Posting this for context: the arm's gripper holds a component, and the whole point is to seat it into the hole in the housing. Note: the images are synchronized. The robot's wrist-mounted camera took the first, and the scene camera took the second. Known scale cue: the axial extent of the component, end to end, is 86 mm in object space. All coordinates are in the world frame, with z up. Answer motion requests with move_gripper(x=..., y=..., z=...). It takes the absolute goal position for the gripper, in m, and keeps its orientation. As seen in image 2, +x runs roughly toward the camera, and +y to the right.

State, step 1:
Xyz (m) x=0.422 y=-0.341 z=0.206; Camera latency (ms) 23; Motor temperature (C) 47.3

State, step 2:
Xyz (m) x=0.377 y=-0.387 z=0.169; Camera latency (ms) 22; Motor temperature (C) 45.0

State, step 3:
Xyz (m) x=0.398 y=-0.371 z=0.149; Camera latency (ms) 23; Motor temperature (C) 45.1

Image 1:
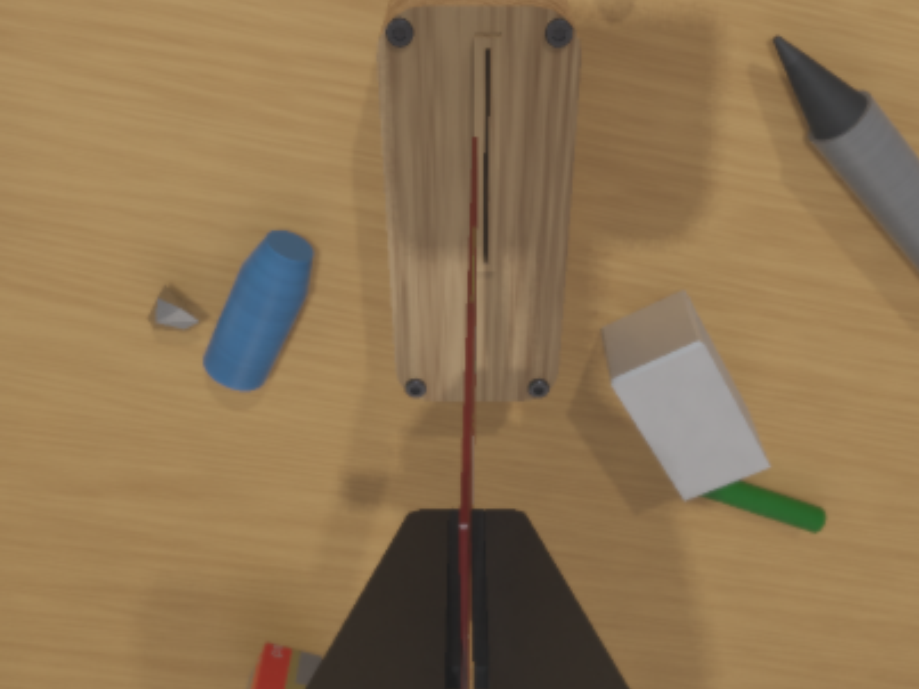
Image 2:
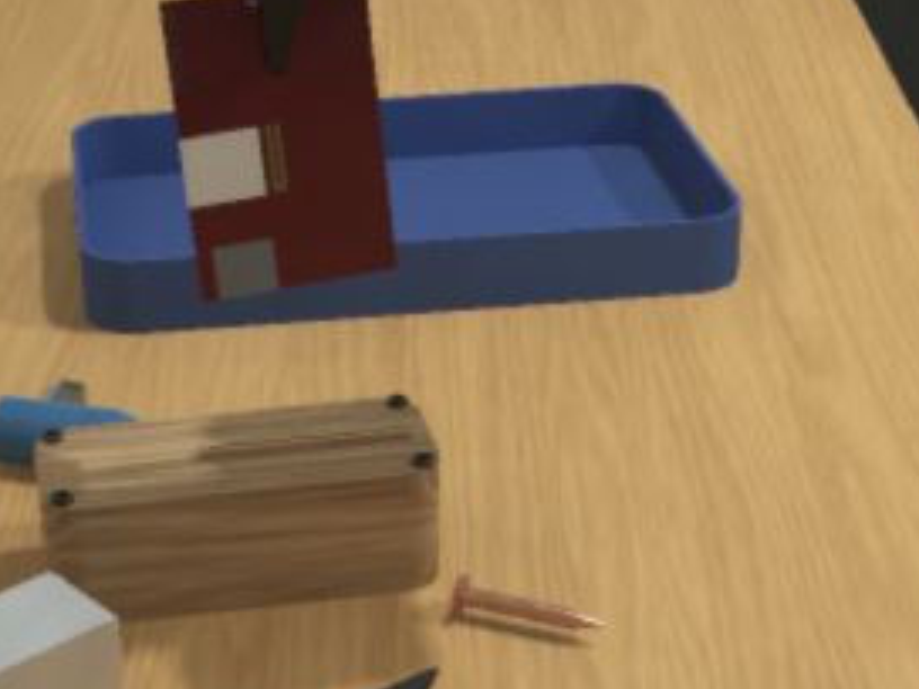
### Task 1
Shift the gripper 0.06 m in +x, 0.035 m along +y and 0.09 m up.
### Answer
move_gripper(x=0.458, y=-0.336, z=0.239)

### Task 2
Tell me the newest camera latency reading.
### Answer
23 ms
